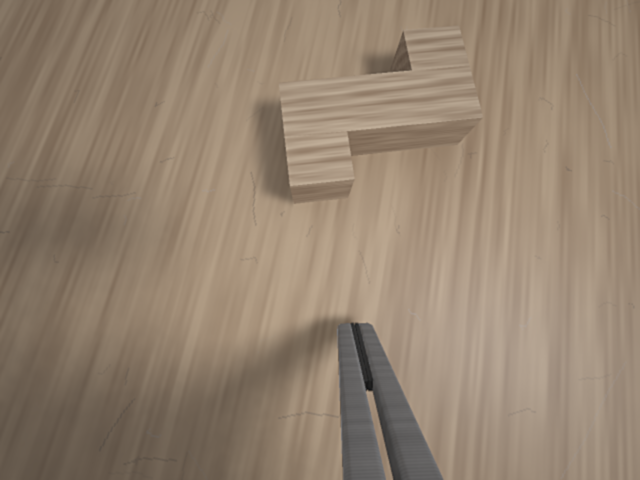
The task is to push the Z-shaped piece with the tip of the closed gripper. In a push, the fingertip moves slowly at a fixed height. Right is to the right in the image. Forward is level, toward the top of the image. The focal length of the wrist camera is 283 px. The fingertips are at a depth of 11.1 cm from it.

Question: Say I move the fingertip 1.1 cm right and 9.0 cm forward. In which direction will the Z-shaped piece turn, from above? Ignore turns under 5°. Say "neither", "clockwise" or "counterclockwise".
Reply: neither

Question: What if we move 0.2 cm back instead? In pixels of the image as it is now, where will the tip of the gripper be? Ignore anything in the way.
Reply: [354, 333]
